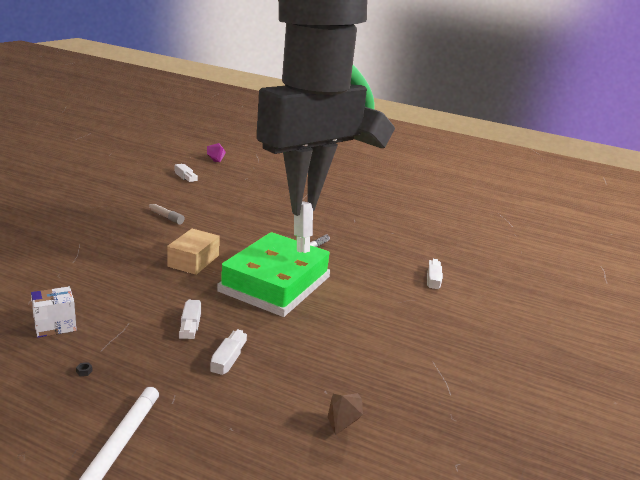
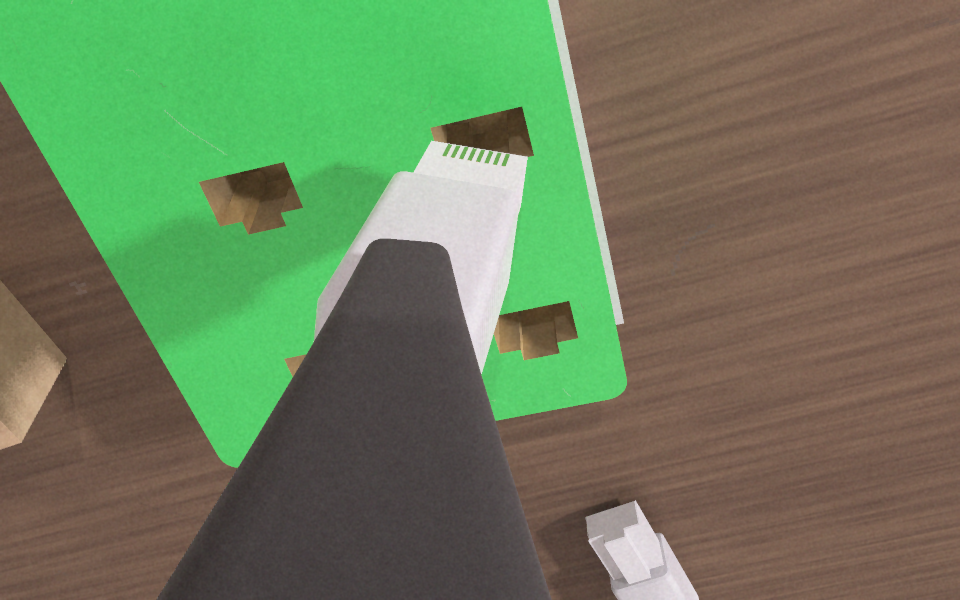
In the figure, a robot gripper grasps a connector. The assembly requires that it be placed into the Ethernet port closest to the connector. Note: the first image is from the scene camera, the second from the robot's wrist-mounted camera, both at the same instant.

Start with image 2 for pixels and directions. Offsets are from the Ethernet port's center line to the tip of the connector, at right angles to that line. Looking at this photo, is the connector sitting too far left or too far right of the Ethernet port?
It's sitting too far left.
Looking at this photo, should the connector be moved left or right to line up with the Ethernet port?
It should be moved right.
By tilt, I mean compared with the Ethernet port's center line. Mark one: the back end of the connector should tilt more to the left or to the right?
right
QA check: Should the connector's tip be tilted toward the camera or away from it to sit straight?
The tip should be tilted 4° toward the camera.
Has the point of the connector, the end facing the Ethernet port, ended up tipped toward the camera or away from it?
Away from it
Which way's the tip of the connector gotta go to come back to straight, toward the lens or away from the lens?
Toward
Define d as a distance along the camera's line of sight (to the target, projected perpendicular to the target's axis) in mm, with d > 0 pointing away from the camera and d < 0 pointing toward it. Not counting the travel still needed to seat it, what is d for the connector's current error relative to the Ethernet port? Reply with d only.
-1.8
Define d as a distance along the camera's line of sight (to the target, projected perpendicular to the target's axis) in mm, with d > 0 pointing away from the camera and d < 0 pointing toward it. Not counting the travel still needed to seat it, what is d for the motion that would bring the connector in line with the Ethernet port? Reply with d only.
1.8
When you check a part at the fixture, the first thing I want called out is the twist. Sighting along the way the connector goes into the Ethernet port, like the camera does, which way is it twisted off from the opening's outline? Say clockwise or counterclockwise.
clockwise
